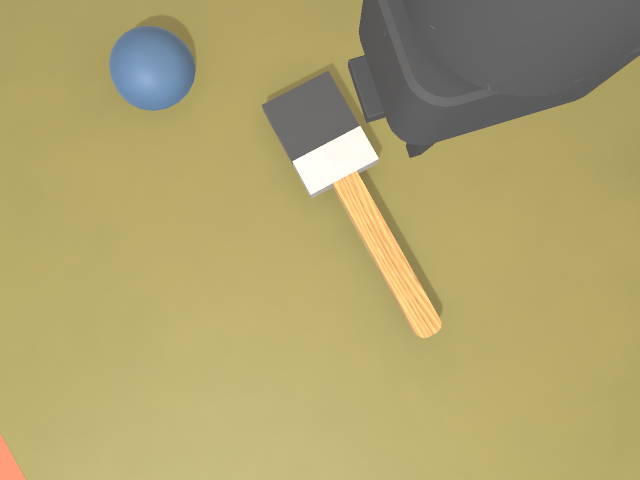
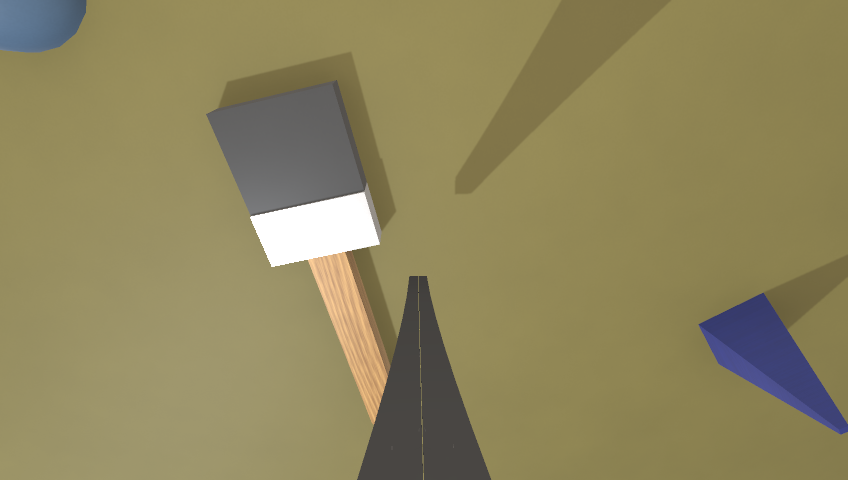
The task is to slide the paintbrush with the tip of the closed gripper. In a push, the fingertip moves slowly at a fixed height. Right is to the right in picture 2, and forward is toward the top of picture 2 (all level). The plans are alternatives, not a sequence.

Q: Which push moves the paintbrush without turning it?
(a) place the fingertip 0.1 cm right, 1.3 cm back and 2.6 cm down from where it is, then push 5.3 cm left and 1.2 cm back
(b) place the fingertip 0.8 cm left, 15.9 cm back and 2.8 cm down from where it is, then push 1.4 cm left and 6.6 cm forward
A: (b)

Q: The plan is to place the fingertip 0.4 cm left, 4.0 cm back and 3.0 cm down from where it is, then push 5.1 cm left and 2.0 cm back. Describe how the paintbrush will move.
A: It slides, and turns clockwise by about 20° (seen from above).

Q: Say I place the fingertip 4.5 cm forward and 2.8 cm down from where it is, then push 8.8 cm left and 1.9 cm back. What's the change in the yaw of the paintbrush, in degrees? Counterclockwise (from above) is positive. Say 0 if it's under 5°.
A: 34

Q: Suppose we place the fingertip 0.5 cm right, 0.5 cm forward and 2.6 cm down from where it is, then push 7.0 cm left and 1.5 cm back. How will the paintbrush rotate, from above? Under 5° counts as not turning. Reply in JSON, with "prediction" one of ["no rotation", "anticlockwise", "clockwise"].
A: {"prediction": "clockwise"}

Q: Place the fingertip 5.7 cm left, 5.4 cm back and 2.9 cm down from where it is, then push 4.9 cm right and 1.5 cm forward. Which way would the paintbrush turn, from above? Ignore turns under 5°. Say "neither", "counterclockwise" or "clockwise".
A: counterclockwise

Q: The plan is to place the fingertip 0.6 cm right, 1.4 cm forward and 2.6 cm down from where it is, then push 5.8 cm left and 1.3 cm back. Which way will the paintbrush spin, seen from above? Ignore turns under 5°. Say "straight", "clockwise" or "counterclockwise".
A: counterclockwise

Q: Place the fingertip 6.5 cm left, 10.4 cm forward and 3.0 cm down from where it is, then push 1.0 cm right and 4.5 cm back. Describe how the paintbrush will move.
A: It slides along with almost no turn.
